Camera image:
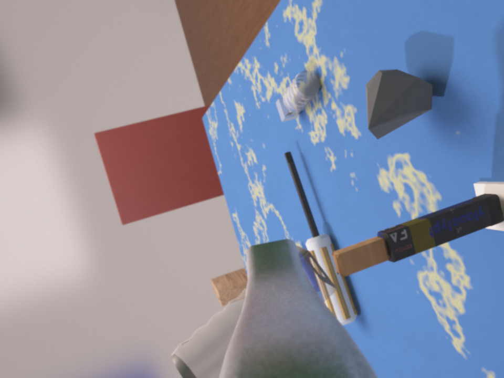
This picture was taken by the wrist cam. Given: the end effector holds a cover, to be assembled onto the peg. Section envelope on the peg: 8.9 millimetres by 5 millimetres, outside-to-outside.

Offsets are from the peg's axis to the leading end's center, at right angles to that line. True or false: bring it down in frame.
True
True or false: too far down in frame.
False
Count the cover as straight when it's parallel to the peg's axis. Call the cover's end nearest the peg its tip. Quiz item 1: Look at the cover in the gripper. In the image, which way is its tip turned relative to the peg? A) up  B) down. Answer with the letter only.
A
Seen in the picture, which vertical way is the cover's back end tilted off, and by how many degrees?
Down, 20°
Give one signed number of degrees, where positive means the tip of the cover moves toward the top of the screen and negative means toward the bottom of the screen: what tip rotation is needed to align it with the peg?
-20
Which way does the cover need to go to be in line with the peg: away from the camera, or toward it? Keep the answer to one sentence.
It needs to go away from the camera.
